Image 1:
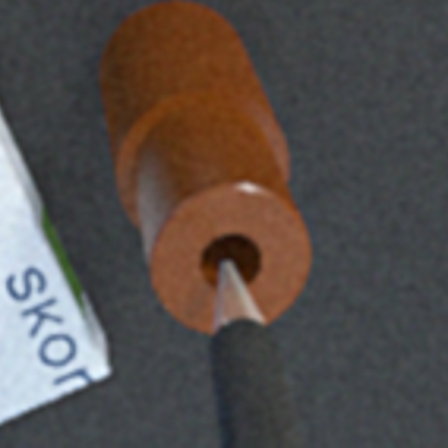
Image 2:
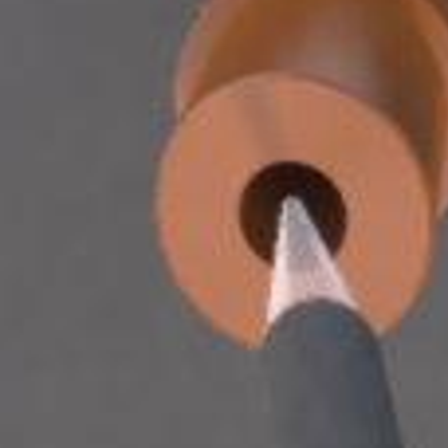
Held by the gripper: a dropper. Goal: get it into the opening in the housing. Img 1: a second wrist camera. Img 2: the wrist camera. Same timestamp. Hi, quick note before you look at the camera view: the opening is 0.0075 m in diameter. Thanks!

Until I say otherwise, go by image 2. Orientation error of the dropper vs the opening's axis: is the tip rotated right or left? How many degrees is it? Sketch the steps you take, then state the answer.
Tip at (292, 207)
20 mm back along its center line: (318, 353)
If it were straight, that would be at (253, 343)
The difference has a component of 65.5 px right
At about 17.47 px/mm, that's 65.5 / 17.47 = 3.7 mm
Its tail end leans asin(3.7 / 20) = 11° that way, so its tip points left
Final answer: left, 11 deg

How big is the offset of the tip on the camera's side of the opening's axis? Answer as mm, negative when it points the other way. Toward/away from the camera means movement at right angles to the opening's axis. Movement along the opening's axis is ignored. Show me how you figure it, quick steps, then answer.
Image 2: tip at (292, 207), opening at (292, 216)
Image 1: tip at (226, 266), opening at (231, 262)
Let g be the gap along the axis, d the offset away from image 2's camera, and s the offset to the right in image 2
s ≈ -0.2 mm
In image 2 it looks -0.5 mm out along the axis: 0.39 g + 0.92 d = -0.5
In image 1 it looks 0.3 mm out along the axis: 0.55 g - 0.01 d - 0.84 s = 0.3
Solving: g = 0.2 mm, d = -0.6 mm
Final answer: 0.6
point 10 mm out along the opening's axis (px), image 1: (247, 314)
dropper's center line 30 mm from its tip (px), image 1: (253, 399)
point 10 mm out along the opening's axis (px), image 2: (274, 280)
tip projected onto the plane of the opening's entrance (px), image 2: (293, 206)
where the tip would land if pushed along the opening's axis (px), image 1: (225, 265)

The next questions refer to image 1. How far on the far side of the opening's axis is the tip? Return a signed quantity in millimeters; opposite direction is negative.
0.2

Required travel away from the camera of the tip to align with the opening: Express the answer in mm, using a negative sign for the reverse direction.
-0.2
